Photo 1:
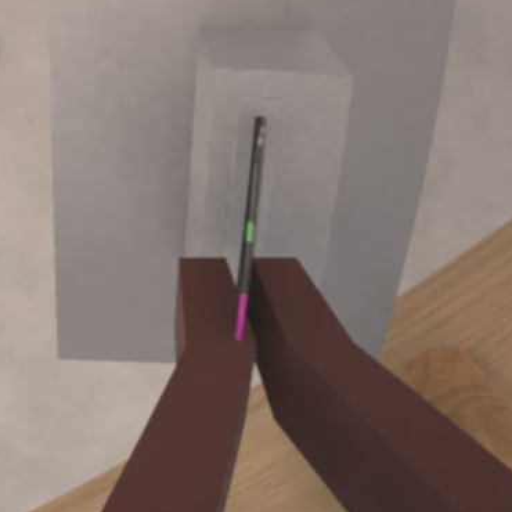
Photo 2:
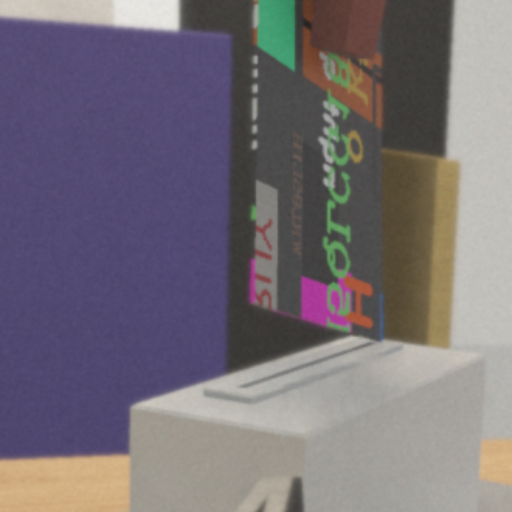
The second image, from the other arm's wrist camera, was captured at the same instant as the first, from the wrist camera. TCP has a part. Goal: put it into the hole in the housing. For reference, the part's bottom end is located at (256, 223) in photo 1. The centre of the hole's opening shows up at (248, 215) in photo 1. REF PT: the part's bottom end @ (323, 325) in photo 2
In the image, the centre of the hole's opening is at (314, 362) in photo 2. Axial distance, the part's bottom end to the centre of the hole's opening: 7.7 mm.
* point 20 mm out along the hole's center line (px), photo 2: (317, 266)

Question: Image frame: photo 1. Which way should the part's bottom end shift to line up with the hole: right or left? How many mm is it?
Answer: left, 1.3 mm

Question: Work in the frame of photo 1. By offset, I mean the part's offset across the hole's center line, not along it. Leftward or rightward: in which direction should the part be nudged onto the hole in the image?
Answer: Leftward
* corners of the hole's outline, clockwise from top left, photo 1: (255, 117), (262, 118), (241, 300), (234, 300)
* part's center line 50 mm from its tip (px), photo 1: (248, 279)
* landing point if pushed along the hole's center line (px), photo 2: (322, 361)

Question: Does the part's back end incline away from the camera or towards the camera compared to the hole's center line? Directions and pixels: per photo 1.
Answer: towards

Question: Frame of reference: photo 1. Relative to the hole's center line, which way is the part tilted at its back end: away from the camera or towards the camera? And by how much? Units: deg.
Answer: towards, 19.1°

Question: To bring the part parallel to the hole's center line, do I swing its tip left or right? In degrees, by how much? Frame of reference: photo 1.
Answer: left, 4.9°
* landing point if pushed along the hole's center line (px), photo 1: (252, 209)
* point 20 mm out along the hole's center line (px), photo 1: (258, 255)
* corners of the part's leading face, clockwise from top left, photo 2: (254, 305), (258, 304), (379, 341), (376, 341)
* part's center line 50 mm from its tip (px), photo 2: (324, 91)

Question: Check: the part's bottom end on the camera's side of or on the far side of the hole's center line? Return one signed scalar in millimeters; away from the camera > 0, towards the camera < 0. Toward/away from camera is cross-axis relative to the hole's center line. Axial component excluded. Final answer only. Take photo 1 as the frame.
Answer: -1.5

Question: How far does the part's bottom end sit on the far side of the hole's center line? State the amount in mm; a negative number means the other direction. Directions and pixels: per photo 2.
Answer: 1.2

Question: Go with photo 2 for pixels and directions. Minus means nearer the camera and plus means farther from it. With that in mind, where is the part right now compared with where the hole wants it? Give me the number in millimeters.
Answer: +1.2 mm
